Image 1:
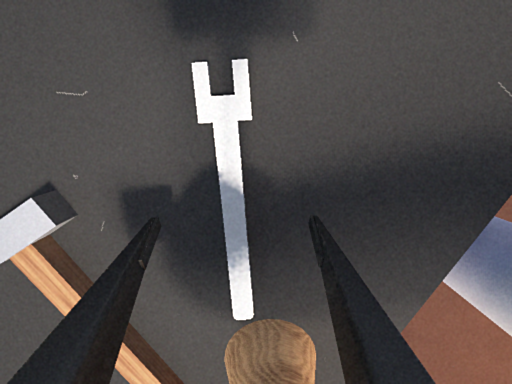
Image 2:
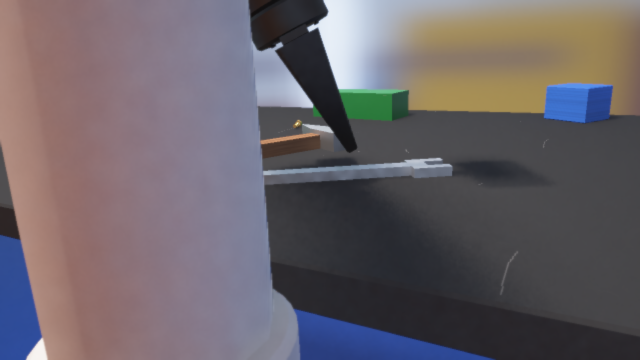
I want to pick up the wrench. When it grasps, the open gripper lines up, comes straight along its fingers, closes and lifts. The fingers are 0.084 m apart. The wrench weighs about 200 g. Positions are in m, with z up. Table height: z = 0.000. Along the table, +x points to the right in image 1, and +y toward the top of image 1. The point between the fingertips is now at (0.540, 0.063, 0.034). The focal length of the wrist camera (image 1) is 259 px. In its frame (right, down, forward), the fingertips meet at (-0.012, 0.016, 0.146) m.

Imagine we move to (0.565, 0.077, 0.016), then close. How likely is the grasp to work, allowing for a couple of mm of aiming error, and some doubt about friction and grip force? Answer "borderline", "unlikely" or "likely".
unlikely

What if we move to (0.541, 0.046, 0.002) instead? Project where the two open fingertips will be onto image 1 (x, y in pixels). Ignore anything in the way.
(180, 228) and (299, 226)

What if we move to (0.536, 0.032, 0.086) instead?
(112, 341) and (324, 337)

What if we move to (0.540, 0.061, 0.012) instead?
(171, 212) and (301, 210)

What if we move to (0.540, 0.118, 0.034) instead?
(150, 120) and (314, 119)

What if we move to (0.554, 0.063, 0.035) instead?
(184, 221) and (333, 219)
